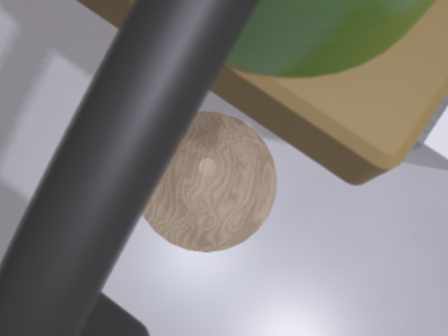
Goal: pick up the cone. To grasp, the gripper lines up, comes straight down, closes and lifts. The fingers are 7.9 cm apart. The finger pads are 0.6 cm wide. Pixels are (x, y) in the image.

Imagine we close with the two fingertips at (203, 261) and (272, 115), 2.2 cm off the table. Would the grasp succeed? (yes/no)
no
